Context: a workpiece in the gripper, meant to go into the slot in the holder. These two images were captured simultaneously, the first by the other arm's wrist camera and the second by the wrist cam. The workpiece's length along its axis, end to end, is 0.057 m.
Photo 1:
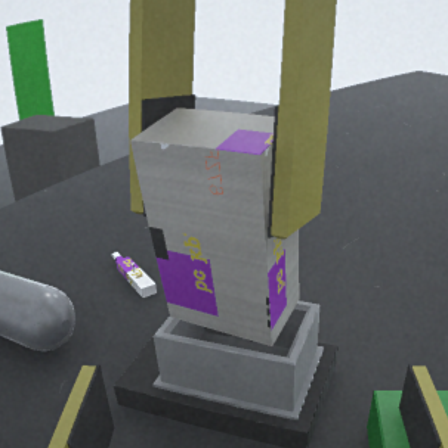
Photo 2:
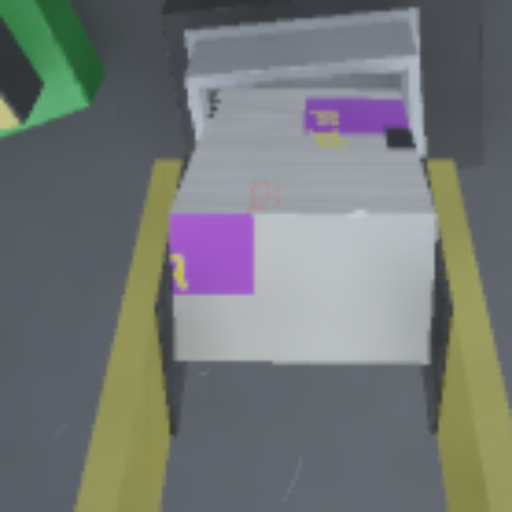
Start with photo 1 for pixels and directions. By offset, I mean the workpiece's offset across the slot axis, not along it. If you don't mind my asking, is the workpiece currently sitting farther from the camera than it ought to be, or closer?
closer

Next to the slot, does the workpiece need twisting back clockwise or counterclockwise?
counterclockwise

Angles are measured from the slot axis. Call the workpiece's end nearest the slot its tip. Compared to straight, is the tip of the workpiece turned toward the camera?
No

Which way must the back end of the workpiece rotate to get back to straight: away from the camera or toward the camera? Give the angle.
Away from the camera, 9°

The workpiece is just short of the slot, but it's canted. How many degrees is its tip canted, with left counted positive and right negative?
-3°

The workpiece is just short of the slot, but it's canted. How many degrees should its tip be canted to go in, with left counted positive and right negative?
+3°

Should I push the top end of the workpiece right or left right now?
Right

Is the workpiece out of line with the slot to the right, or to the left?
left

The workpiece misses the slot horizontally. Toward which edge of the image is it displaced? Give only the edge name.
left
